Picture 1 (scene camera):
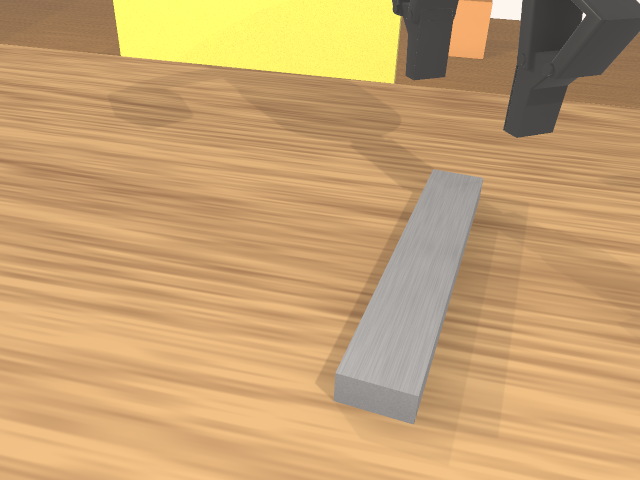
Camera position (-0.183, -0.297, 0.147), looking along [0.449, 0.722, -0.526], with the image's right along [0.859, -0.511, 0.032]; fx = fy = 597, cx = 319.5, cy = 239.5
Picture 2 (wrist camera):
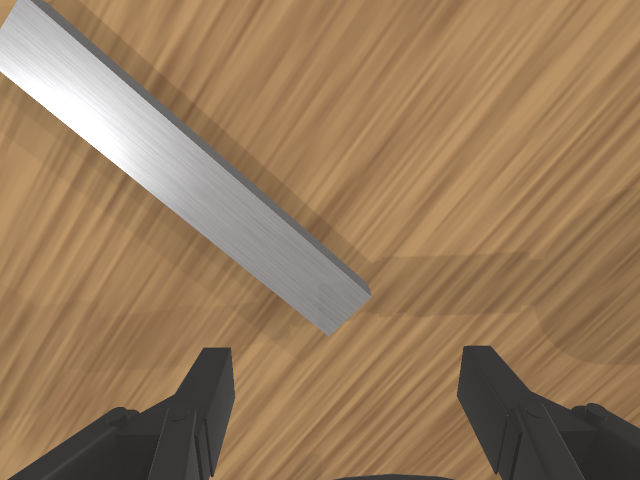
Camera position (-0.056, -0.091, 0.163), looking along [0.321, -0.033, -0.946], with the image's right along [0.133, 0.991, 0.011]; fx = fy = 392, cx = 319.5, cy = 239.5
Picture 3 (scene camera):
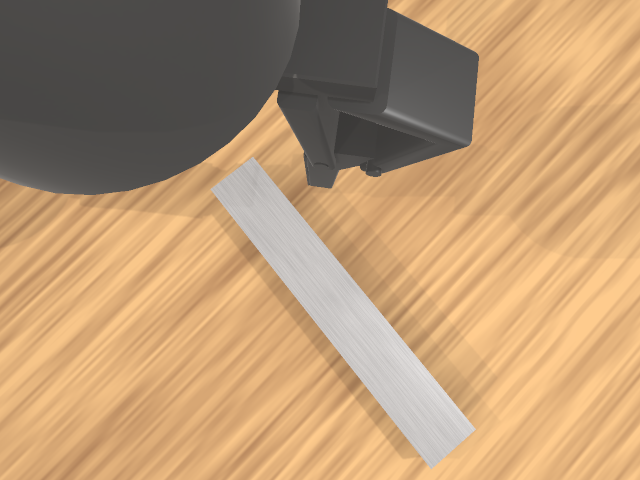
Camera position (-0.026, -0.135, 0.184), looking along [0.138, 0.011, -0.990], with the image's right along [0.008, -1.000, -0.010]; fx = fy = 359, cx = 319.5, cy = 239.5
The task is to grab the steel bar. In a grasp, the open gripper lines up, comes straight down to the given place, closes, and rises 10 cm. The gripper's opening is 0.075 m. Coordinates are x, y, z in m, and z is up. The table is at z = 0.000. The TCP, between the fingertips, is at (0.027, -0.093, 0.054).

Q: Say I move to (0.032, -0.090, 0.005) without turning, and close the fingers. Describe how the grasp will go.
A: It slips out as the fingers close.

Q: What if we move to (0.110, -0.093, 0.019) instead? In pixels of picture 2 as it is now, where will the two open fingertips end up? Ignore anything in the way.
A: (282, 467) and (437, 465)
